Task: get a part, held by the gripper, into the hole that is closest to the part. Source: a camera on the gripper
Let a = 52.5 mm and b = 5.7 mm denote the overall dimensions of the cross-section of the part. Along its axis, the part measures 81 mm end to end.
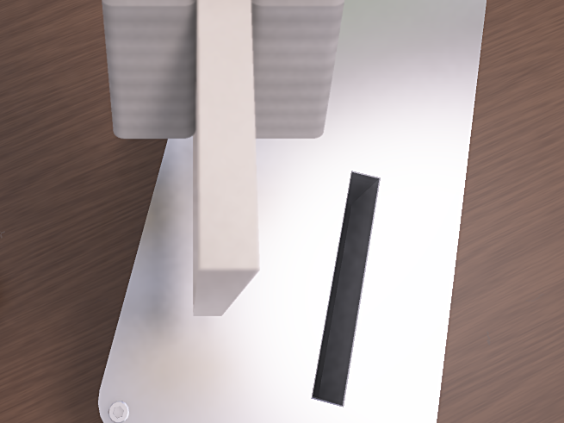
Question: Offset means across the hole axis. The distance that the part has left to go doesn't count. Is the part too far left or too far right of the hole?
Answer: left
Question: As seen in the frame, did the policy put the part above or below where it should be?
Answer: Above
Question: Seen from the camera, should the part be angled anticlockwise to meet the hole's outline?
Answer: No
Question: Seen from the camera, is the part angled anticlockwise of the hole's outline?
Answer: Yes
